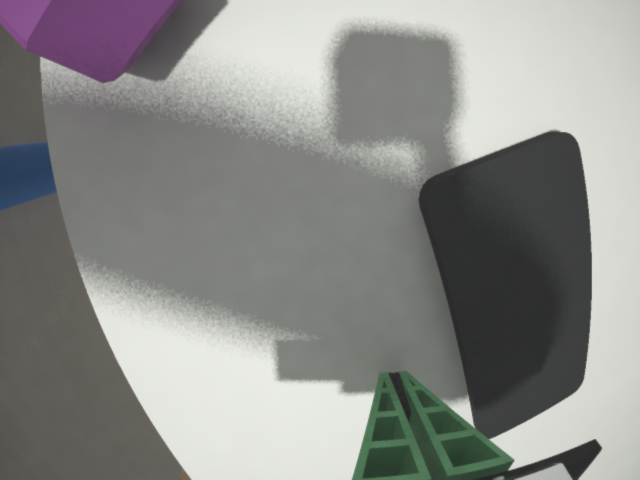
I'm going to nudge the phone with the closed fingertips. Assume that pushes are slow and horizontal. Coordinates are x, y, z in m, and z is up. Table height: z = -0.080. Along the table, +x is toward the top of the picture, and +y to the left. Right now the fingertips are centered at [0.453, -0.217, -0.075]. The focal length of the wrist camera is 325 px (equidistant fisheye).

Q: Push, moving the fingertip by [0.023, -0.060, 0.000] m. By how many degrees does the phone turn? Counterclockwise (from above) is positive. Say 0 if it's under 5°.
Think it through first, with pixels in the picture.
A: The push goes from [391, 378] to [519, 325].
In the picture, it goes mostly right.
The center of mass is at [530, 316].
The push's line passes through the center of mass.
Pushing right, through the center of mass, slides it with almost no turn.
Answer: 0

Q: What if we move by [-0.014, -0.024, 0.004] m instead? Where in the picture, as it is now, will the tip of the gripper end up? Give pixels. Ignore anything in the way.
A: [438, 400]

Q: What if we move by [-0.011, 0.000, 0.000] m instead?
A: [389, 394]
